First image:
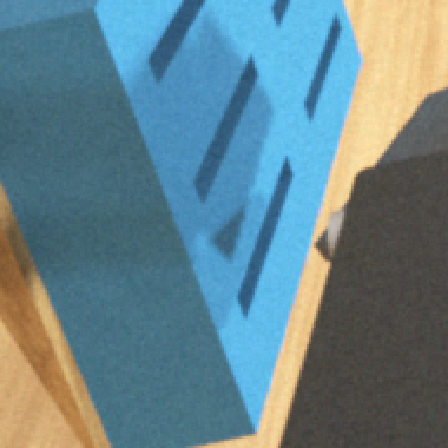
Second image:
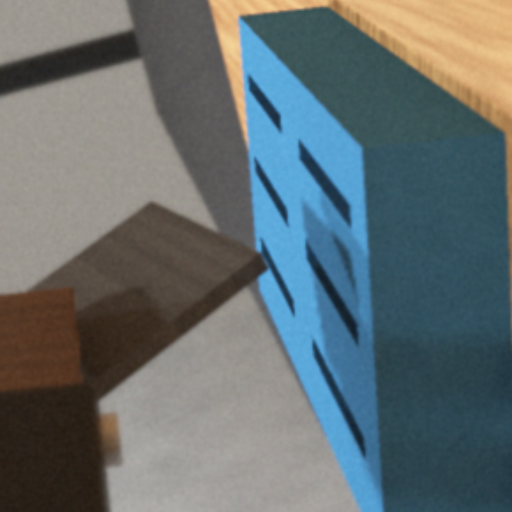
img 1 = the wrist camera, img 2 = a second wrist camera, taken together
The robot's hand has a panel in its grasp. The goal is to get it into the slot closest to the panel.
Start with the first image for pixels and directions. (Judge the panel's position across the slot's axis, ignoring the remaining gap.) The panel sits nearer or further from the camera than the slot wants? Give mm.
Nearer, 4.2 mm.

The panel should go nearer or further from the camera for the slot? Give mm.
Further, 4.2 mm.

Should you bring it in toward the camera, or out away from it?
Out away from it

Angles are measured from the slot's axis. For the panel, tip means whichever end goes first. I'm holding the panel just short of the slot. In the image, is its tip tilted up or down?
Down

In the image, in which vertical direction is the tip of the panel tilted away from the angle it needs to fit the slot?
Down

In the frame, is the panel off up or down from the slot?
up

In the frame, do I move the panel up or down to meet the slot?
down

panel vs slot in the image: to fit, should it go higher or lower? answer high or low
low

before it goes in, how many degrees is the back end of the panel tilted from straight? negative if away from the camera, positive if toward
+32°

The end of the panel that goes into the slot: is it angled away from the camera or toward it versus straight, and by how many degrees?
Away from the camera, 32°

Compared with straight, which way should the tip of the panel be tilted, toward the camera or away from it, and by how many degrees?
Toward the camera, 32°

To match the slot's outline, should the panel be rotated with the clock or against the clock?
against

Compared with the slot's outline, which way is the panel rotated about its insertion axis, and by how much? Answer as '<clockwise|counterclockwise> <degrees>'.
clockwise 2
